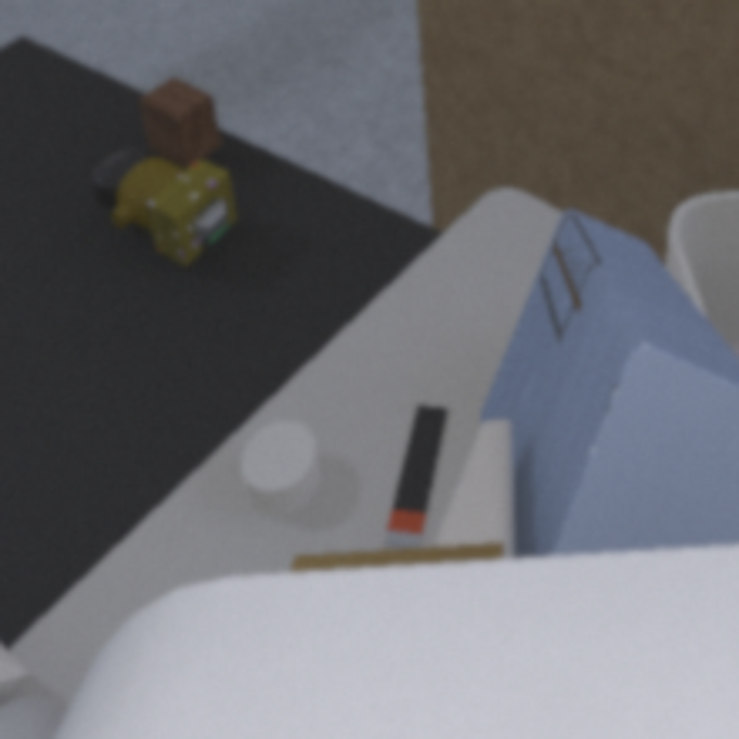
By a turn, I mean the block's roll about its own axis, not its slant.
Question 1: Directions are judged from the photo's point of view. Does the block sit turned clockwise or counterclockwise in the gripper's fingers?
Clockwise
